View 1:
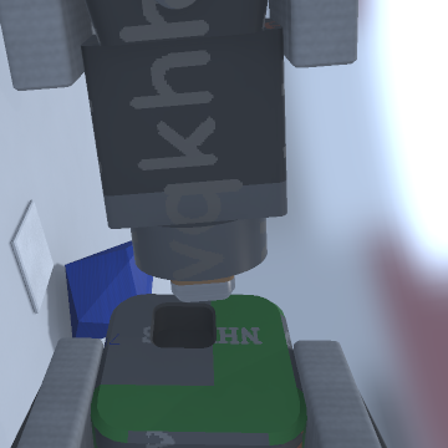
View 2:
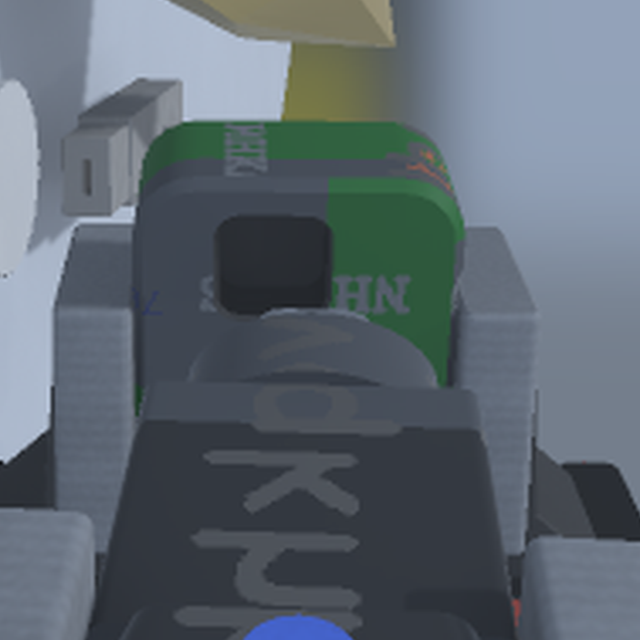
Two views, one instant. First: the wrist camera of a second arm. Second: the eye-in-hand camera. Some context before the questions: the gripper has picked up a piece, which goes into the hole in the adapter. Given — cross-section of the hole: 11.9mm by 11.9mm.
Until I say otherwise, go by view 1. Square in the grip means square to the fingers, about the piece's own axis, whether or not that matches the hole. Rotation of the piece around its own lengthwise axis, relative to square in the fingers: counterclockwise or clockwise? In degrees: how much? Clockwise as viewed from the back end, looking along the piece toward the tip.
Counterclockwise, 1°
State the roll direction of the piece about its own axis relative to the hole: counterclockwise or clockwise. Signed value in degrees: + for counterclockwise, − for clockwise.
1
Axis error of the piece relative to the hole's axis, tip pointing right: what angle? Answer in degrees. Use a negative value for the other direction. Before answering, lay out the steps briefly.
Tip at (203, 285)
50 mm back along its center line: (179, 12)
If it were straight, that would be at (203, 12)
The difference has a component of 24.1 px left
At about 6.52 px/mm, that's 24.1 / 6.52 = 3.7 mm
Its back end leans asin(3.7 / 50) = 4° that way, so its tip points right
=> 4
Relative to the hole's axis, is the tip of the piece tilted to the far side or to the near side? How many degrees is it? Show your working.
If it were straight, the piece would be seen about 53° from end-on
It's seen about 55° from end-on
Its back end leans 55 - 53 = 2° to the far side, so its tip points to the near side
=> Near side, 2°
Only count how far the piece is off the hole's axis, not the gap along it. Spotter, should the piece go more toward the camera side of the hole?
No
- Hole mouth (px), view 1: (183, 324)
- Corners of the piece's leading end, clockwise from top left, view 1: (178, 272), (226, 268), (231, 299), (177, 302)
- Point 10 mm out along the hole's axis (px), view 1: (182, 282)
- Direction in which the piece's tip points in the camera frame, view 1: [0.09, 0.94, 0.33]
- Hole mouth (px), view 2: (272, 269)
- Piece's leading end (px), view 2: (314, 351)
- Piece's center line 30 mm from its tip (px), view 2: (307, 547)
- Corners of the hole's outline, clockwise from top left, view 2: (218, 219), (329, 220), (325, 317), (217, 316)
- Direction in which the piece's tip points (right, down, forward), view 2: [0.06, -0.30, 0.95]
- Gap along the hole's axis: 11.5 mm
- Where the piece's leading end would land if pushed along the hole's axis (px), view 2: (308, 291)
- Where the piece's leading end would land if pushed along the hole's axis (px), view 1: (203, 334)
